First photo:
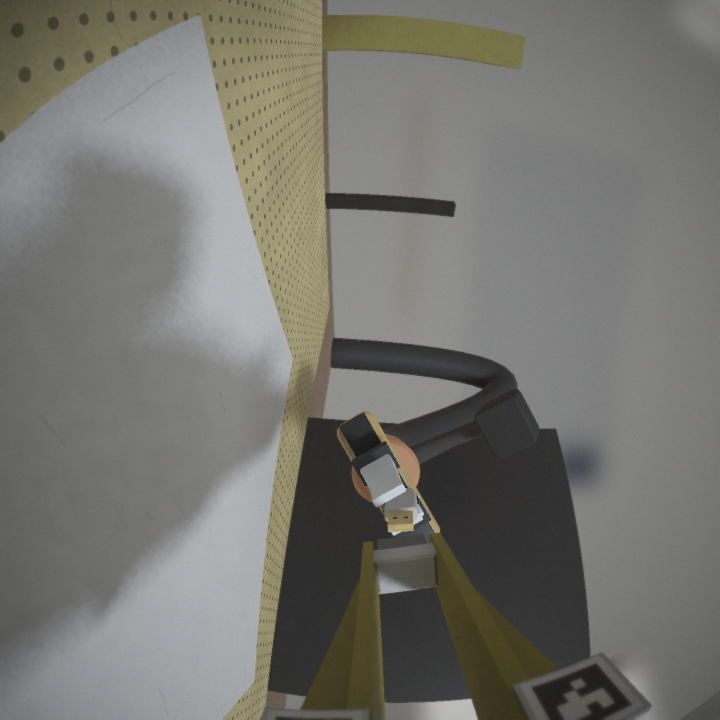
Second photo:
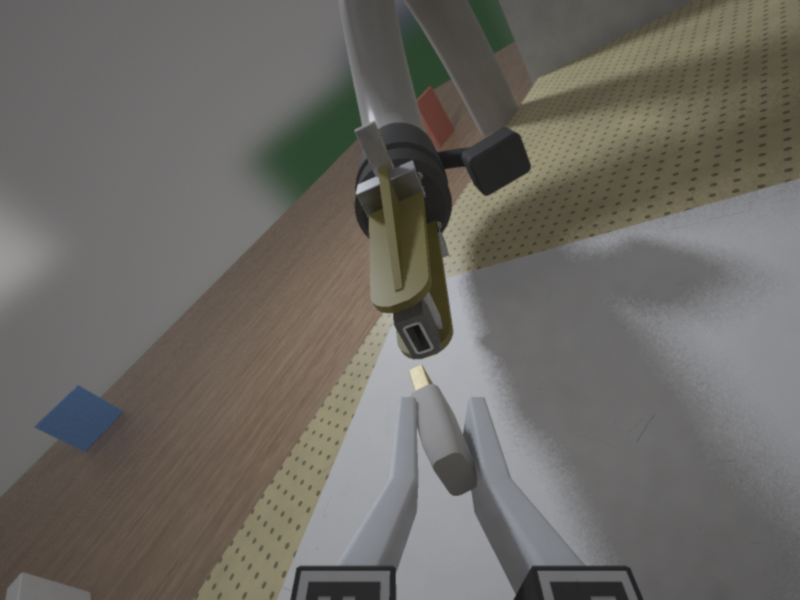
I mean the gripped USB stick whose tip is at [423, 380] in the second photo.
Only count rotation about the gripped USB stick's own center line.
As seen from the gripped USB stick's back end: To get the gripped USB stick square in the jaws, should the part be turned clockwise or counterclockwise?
Clockwise
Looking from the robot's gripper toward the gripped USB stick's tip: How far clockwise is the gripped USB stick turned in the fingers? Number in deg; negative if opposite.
-26
